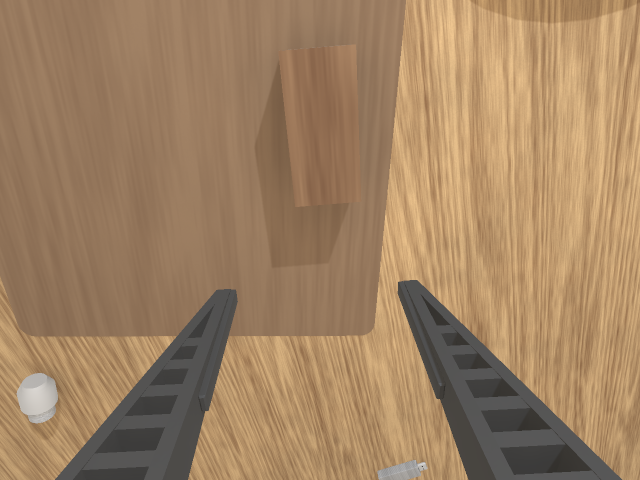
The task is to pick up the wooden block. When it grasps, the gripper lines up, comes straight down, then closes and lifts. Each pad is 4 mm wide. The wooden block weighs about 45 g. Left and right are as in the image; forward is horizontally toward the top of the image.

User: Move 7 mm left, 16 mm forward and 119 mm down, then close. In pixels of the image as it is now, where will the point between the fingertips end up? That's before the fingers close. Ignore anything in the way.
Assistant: (297, 140)

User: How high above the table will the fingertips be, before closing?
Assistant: 18 mm

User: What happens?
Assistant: A finger hits the wooden block on the way in.
